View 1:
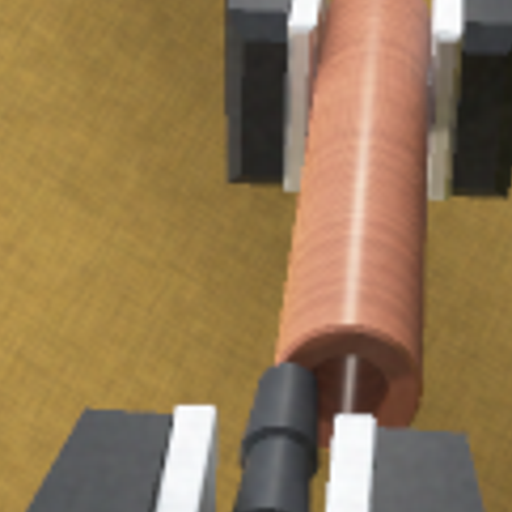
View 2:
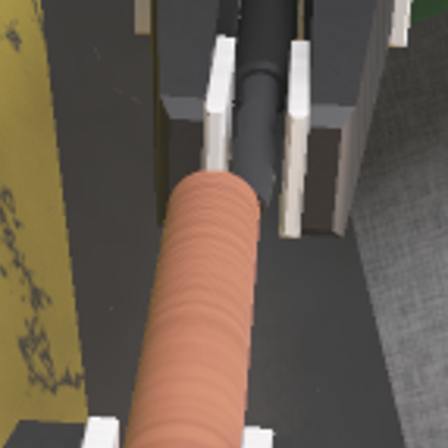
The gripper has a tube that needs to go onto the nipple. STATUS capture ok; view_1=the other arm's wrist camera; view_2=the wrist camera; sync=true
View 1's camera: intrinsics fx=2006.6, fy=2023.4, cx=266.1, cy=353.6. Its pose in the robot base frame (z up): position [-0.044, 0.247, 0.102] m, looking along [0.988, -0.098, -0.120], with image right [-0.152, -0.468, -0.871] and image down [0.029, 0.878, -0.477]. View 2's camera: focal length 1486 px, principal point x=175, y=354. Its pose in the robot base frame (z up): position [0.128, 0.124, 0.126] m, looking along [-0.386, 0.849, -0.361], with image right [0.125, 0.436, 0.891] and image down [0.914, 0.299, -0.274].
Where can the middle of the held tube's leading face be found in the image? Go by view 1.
x=346, y=391
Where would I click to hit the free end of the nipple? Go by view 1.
x=288, y=388
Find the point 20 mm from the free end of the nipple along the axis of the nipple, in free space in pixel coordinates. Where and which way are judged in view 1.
x=311, y=210
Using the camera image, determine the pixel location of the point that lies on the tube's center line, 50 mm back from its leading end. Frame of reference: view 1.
x=376, y=43
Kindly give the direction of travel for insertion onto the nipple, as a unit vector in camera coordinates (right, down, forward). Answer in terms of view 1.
[-0.08, 0.54, -0.84]
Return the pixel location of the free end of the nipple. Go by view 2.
x=249, y=208
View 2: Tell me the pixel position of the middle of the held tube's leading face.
x=213, y=209
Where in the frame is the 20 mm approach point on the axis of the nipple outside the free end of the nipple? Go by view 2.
x=239, y=321
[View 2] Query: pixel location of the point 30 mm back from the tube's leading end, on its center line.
x=189, y=403
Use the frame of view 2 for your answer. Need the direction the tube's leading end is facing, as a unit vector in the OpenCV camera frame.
[0.08, -0.56, 0.83]
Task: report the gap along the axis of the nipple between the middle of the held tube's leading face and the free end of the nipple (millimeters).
0 mm
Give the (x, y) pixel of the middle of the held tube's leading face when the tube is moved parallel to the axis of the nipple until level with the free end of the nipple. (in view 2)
x=213, y=208
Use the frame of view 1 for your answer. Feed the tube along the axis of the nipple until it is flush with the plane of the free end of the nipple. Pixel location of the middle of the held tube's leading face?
x=346, y=394
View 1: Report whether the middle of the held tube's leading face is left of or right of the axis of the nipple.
right
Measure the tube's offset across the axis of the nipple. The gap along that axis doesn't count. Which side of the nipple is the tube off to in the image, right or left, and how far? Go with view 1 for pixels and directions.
Right, 3 mm
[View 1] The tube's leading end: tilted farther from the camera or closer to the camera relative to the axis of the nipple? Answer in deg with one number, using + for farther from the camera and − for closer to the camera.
-2
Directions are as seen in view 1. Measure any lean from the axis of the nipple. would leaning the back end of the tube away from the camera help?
no
